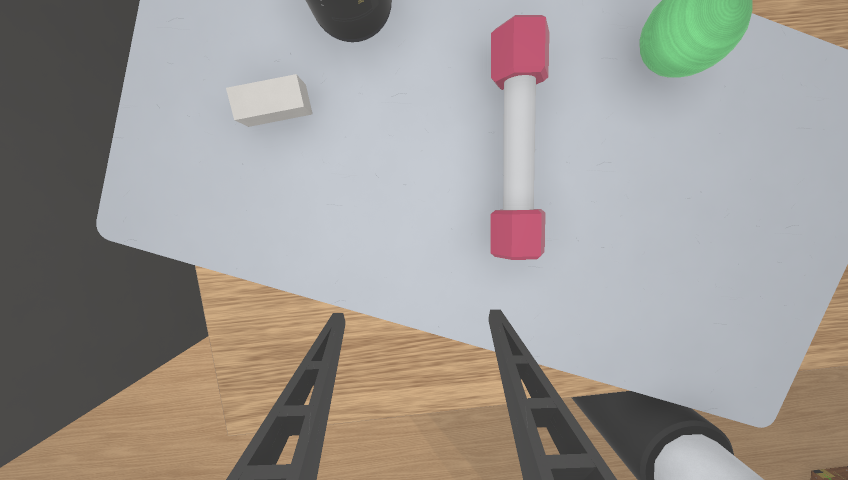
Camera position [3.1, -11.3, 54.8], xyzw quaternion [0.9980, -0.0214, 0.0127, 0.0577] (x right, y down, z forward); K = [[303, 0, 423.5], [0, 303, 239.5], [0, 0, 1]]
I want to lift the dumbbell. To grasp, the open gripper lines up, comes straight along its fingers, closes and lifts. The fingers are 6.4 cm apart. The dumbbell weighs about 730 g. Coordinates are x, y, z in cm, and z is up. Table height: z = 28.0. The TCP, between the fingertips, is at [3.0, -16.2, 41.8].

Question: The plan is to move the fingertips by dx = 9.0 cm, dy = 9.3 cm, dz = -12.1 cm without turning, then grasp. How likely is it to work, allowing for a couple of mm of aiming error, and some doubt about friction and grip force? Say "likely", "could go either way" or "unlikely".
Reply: likely
